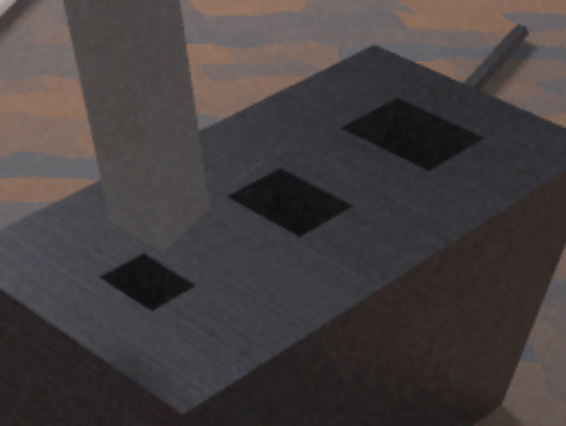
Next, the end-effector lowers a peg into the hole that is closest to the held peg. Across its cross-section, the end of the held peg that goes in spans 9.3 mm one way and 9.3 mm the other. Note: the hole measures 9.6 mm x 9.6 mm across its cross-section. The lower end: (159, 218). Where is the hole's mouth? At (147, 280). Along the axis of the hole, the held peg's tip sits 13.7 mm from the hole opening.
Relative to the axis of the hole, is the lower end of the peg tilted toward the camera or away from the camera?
Away
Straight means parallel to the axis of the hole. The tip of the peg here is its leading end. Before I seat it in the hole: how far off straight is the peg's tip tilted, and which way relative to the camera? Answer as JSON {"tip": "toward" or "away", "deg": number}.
{"tip": "away", "deg": 14.5}
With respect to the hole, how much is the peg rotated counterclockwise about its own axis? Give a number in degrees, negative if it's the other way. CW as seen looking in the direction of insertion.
-1.3
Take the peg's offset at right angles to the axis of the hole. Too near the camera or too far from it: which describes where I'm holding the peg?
Too near the camera.
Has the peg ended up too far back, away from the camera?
No
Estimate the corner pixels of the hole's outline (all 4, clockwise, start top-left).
(99, 276), (144, 252), (196, 284), (151, 310)
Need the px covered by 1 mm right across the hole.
7.2
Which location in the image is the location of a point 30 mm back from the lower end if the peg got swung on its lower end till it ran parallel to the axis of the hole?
(198, 19)
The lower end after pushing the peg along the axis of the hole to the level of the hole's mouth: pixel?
(144, 298)
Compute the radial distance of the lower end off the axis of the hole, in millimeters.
4.4 mm
